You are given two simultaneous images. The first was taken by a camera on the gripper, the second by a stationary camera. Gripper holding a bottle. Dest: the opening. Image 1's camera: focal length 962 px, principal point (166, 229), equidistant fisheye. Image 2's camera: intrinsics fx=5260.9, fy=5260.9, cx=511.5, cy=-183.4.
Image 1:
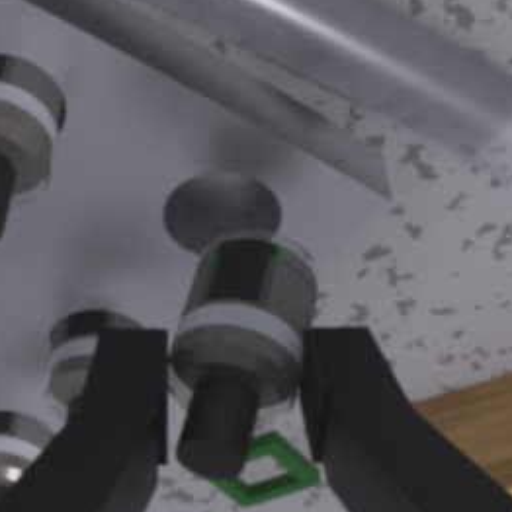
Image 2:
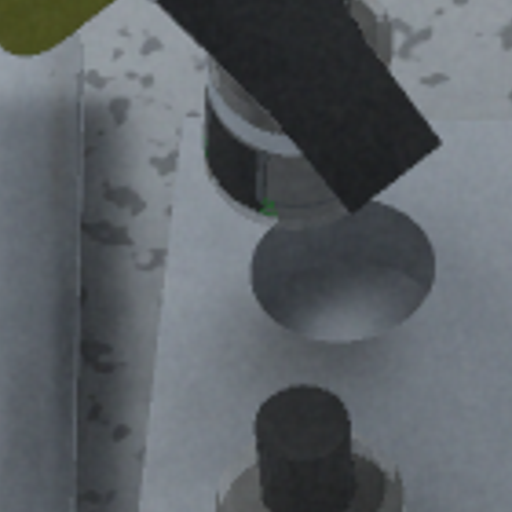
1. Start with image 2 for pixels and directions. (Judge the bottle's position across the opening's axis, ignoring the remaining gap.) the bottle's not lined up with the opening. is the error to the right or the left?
to the left
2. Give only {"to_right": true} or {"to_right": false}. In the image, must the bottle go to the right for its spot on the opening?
{"to_right": true}
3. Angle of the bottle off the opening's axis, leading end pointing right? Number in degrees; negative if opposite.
-4.9
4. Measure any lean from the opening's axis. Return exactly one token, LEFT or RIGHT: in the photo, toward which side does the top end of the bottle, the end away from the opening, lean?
RIGHT
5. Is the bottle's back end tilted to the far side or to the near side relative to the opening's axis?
near side
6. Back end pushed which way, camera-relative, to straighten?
Away from the camera.
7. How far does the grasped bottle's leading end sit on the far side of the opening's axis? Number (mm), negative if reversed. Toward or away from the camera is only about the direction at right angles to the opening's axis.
5.3
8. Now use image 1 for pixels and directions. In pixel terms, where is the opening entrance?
(222, 216)
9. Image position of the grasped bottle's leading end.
(261, 265)
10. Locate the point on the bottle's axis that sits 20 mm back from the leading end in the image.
(239, 351)
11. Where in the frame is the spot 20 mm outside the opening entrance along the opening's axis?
(222, 295)
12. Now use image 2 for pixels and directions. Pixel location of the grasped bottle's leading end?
(292, 160)
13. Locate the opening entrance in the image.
(342, 268)
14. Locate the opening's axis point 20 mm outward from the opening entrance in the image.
(333, 160)
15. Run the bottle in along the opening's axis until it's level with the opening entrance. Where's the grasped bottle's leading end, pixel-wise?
(299, 239)
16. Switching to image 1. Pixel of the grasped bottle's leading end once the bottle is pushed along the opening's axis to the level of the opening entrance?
(259, 209)
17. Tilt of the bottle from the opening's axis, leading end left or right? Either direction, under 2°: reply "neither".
right
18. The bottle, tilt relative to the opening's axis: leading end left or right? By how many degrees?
12.0° right
